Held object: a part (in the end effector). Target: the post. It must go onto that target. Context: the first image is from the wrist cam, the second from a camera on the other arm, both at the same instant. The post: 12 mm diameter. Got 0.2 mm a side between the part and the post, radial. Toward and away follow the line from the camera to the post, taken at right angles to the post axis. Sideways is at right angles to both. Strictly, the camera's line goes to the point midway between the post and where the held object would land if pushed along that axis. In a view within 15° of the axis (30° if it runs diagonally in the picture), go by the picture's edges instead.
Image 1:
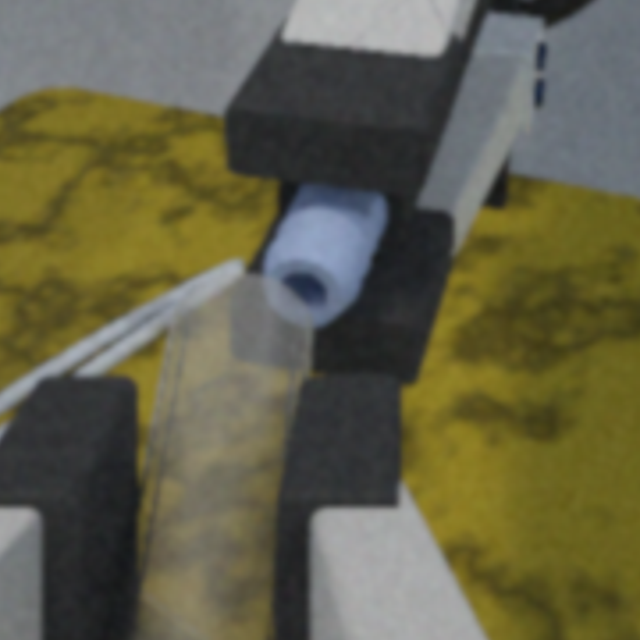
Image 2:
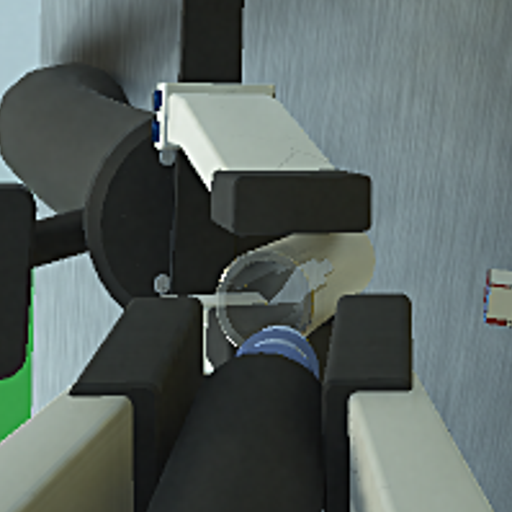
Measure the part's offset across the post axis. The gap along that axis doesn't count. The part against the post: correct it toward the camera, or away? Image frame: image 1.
away
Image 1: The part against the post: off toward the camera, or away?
toward the camera
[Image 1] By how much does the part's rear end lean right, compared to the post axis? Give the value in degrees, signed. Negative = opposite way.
+14
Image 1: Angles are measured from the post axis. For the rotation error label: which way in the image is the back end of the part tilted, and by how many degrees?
Right, 14°
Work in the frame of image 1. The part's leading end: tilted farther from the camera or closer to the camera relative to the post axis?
closer
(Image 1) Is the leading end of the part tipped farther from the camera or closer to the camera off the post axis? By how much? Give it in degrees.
4 degrees closer
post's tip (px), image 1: (303, 293)
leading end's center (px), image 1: (243, 324)
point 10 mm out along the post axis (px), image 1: (279, 344)
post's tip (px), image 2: (279, 358)
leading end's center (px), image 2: (264, 302)
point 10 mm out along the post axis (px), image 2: (286, 330)
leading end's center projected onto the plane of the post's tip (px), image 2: (253, 333)
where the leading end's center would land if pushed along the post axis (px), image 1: (273, 262)
